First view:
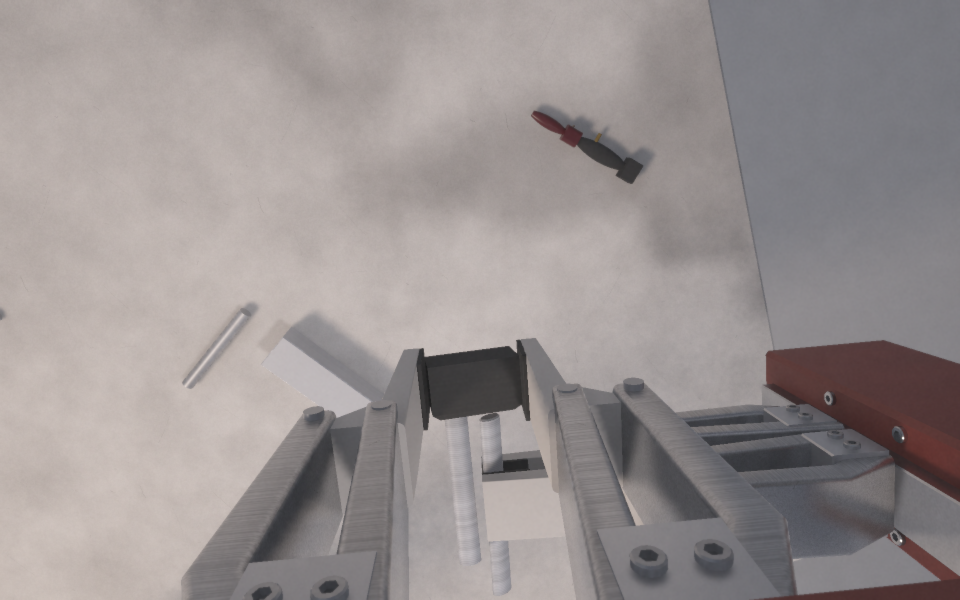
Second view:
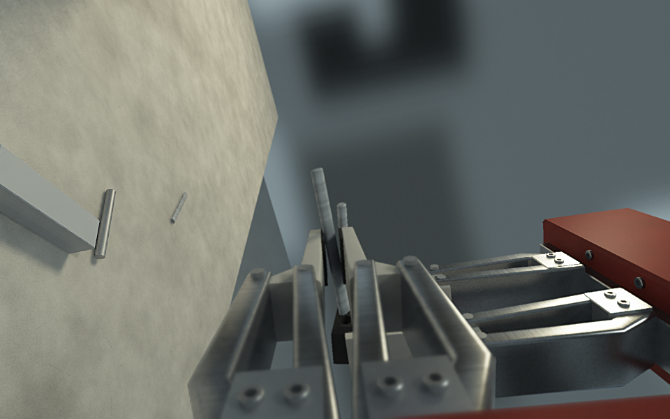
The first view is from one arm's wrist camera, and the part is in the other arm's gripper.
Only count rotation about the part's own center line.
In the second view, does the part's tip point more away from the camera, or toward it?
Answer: away

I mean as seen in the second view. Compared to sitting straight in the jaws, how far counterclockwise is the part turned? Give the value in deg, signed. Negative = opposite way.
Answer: -30

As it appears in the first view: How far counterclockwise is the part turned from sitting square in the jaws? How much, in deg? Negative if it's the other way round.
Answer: +30

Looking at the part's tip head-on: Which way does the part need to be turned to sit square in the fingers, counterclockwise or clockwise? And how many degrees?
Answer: clockwise, 30°

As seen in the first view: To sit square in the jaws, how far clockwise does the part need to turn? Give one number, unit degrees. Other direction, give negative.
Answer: +30
